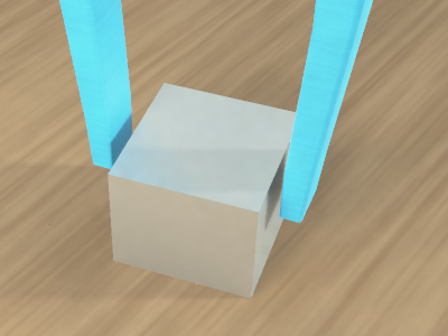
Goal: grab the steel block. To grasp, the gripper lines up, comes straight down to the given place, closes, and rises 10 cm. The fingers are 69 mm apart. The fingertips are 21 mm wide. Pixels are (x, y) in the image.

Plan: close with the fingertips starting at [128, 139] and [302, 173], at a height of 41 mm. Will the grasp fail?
No.
